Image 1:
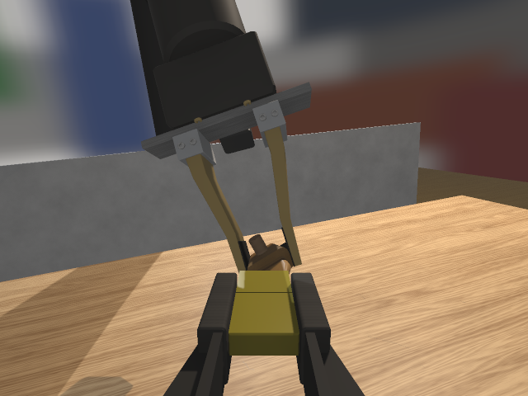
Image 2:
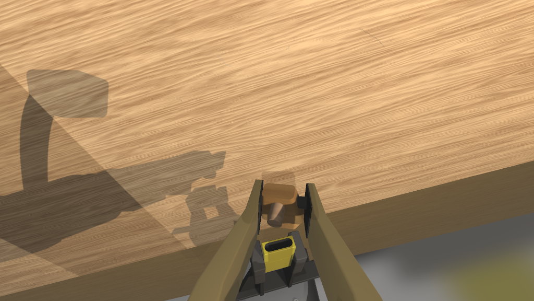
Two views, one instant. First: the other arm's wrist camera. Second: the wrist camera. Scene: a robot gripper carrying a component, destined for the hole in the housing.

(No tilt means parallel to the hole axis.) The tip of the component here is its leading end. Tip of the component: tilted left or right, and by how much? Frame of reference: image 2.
Right by 11.5°
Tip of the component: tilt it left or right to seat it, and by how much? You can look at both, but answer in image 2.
Left by 11.5°
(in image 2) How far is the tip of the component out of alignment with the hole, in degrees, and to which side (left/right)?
11.5 degrees, right
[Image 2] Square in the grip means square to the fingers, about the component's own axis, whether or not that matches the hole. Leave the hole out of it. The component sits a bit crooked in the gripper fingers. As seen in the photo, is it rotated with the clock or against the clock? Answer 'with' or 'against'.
with
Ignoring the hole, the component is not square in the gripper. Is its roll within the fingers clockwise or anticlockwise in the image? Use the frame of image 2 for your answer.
Clockwise
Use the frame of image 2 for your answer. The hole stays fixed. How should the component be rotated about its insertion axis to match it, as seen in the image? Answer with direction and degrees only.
counterclockwise 28.2 degrees
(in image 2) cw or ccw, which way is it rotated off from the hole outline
cw
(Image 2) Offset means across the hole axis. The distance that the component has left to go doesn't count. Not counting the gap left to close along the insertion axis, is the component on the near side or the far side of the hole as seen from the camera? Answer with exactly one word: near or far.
far
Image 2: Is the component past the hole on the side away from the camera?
Yes
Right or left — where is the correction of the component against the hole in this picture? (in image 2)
Left
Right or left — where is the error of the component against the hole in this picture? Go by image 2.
Right
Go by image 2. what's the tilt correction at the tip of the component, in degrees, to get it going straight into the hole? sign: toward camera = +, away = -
-1.7°
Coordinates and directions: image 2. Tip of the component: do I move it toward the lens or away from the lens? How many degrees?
Away from the lens, 1.7°
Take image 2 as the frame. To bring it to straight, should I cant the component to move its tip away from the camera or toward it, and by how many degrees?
Tip away from the camera, 1.7°
